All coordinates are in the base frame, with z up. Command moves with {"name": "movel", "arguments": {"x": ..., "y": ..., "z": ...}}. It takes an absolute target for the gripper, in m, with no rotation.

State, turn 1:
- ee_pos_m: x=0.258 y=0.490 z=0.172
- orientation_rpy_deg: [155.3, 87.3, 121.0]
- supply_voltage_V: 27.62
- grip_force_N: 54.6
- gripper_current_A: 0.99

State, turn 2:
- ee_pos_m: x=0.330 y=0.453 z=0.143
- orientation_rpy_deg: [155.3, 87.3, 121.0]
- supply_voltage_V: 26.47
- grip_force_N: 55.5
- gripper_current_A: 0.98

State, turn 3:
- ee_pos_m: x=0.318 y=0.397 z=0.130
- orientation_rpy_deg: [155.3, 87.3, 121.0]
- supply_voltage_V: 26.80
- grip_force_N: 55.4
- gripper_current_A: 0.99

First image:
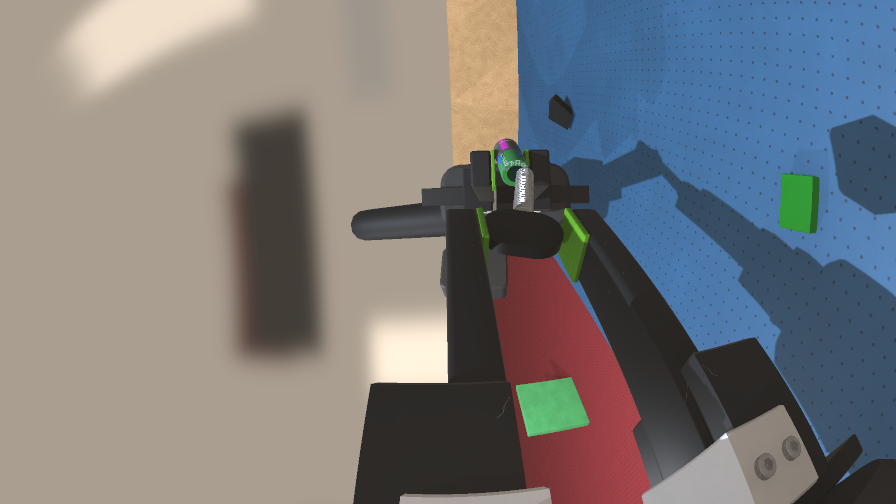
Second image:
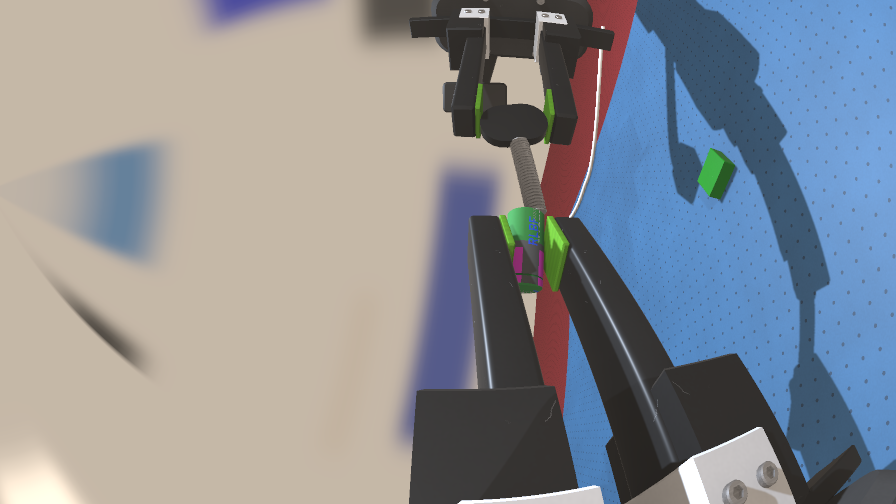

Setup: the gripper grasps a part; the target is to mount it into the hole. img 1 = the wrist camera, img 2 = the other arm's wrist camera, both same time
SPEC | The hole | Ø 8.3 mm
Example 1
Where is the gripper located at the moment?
x=0.318 y=0.397 z=0.130

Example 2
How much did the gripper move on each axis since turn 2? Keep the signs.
x=-0.012 y=-0.056 z=-0.013

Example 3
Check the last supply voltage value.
26.80 V
